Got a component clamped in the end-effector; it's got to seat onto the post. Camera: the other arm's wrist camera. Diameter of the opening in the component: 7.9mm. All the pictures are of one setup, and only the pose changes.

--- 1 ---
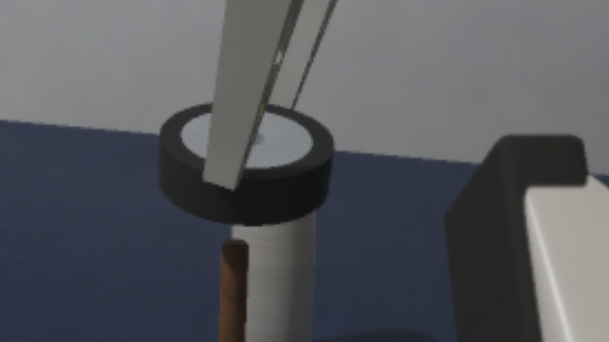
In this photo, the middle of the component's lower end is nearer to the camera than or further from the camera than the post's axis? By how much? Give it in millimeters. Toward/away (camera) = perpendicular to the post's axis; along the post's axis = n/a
3.5 mm nearer
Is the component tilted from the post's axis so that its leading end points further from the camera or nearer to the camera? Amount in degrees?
14.1° further
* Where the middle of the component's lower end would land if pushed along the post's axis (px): (240, 246)

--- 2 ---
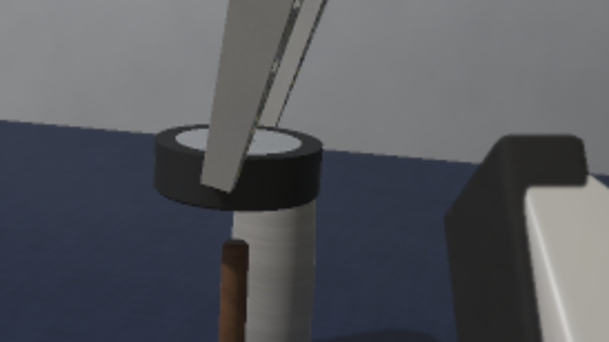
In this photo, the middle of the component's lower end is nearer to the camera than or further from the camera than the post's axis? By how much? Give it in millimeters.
2.8 mm further
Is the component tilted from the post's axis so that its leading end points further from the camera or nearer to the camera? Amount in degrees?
0.2° nearer
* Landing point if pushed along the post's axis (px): (233, 238)

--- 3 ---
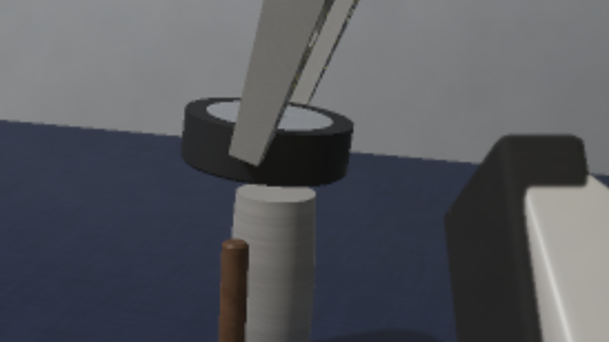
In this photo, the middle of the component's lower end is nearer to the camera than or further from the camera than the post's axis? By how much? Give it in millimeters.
4.1 mm further
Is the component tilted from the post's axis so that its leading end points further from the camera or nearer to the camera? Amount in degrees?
0.7° further
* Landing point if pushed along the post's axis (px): (259, 237)
